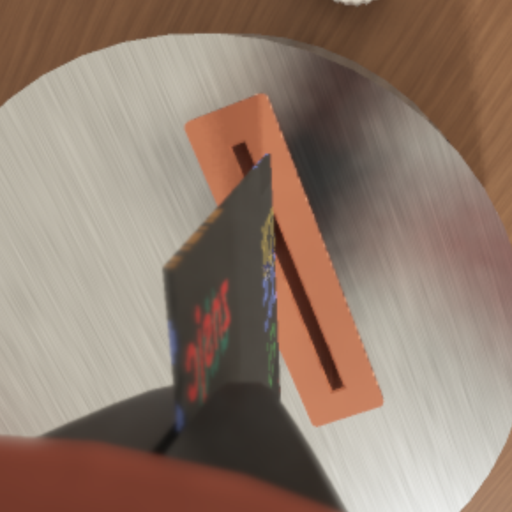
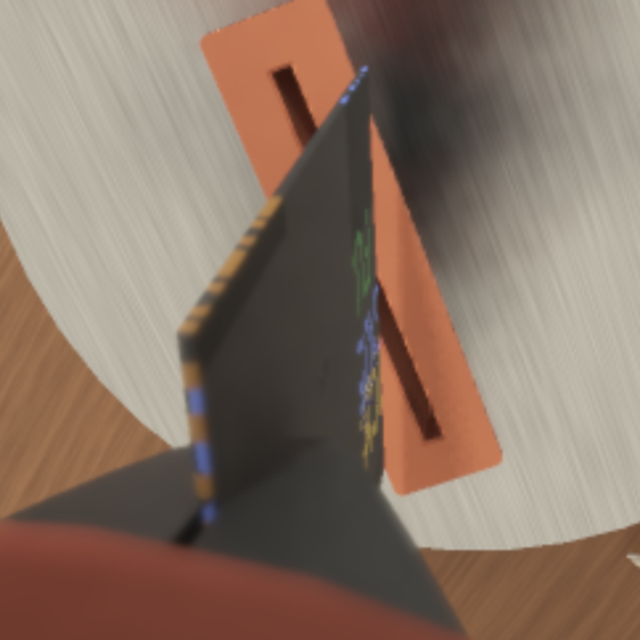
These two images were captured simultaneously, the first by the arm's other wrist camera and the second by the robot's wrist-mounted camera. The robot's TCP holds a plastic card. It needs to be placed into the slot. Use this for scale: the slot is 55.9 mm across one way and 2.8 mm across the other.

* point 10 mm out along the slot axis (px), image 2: (354,288)
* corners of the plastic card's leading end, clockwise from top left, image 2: (361,78), (369,78), (384,456), (378,456)
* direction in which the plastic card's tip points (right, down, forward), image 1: [-0.02, -0.36, 0.93]
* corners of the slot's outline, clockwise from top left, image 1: (231,147), (244,141), (344,387), (332,391)
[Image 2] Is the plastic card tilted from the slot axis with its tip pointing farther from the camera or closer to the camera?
closer
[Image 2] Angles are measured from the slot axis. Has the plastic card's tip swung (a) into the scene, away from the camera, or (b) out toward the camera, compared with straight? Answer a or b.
b
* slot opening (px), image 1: (291,275)
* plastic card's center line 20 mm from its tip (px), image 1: (264,327)
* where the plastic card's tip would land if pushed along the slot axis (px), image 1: (279,279)
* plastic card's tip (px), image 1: (274,295)
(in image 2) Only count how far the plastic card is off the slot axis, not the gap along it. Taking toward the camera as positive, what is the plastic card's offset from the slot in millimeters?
1.8 mm
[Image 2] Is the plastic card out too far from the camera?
No
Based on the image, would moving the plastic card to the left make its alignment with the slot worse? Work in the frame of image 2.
No
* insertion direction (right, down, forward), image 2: [0.00, -0.40, 0.92]
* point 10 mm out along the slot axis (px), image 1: (287,290)
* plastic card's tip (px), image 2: (373,281)
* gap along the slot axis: 10.2 mm
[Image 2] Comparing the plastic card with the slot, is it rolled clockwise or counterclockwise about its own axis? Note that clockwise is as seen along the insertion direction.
clockwise
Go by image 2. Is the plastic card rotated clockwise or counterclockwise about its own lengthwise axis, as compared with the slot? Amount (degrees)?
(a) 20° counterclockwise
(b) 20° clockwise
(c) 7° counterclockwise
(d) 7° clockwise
b
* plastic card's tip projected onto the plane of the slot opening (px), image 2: (380,259)
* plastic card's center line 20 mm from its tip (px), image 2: (356,339)
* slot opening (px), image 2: (362,266)
